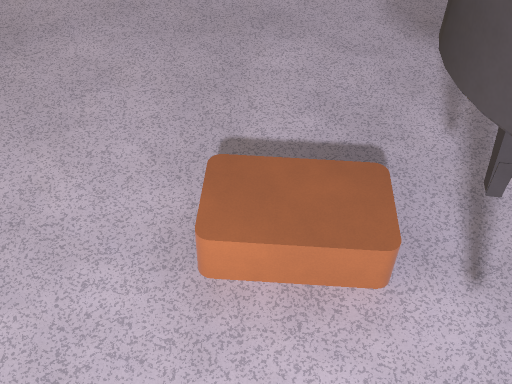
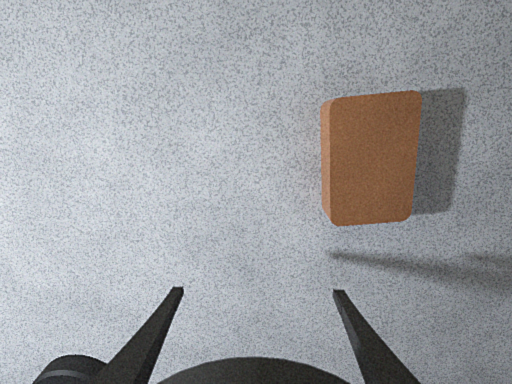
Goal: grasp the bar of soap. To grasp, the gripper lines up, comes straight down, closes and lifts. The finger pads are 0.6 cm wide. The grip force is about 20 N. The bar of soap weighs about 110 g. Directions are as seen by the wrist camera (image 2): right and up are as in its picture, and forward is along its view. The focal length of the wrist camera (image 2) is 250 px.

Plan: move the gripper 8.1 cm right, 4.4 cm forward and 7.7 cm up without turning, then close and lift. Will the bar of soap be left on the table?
No.

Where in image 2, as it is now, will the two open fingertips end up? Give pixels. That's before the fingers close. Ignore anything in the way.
[303, 169] and [419, 170]
